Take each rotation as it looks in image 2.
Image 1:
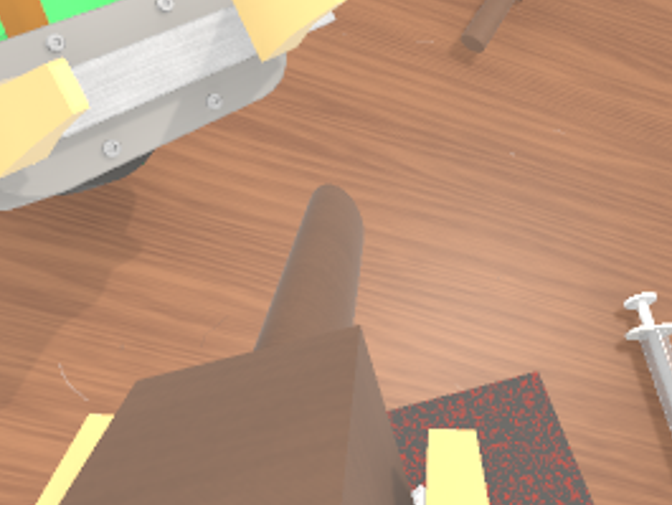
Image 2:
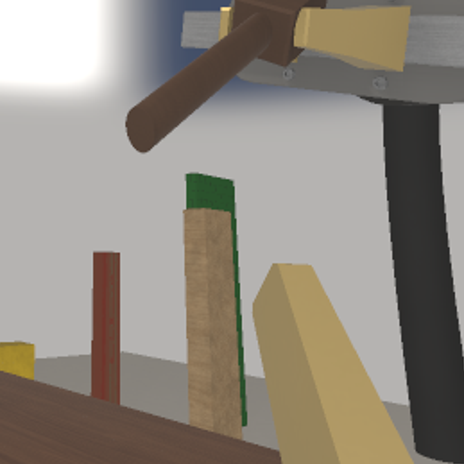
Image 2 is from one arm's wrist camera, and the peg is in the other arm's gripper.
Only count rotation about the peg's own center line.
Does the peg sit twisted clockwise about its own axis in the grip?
yes

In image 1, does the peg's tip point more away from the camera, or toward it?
away
